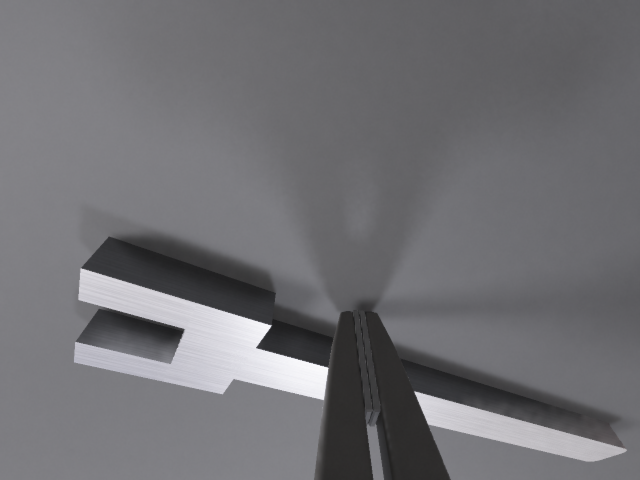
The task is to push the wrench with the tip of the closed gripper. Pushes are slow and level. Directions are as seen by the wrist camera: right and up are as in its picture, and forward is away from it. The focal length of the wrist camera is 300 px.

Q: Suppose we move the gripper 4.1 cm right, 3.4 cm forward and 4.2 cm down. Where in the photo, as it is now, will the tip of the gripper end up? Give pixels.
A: [431, 386]

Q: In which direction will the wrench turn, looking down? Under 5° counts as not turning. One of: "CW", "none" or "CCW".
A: none
